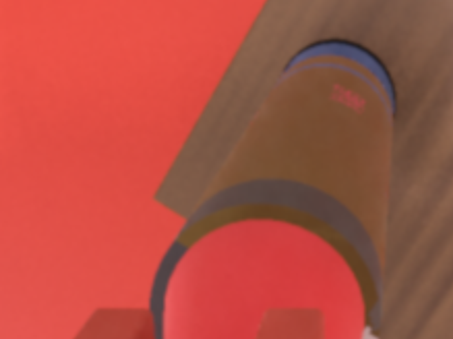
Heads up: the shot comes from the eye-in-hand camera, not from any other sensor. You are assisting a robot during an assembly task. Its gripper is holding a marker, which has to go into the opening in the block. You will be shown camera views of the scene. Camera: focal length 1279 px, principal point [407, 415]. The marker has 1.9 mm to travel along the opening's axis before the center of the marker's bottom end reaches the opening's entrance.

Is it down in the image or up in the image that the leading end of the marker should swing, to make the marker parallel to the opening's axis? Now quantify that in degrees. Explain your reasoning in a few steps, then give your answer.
Leading end at [335, 103]
50 mm back along its center line: [310, 177]
If it were straight, that would be at [283, 173]
The difference has a component of 4.0 px down in the image
At about 9.28 px/mm, that's 4.0 / 9.28 = 0.4 mm
Its rear end leans asin(0.4 / 50) = 0° that way
=> 0°

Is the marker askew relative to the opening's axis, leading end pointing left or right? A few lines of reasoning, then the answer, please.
Leading end at [335, 103]
50 mm back along its center line: [310, 177]
If it were straight, that would be at [283, 173]
The difference has a component of 26.8 px right
At about 9.25 px/mm, that's 26.8 / 9.25 = 2.9 mm
Its rear end leans asin(2.9 / 50) = 3° that way, so its leading end points left
=> left

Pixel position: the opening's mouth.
[336, 100]

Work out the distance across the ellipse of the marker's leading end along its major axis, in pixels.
106

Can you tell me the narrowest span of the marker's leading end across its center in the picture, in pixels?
102

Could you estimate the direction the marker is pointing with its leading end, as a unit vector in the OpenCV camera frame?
[0.00, -0.38, 0.92]

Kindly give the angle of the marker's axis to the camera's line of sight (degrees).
9

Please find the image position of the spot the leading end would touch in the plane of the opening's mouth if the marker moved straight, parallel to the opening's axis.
[336, 101]
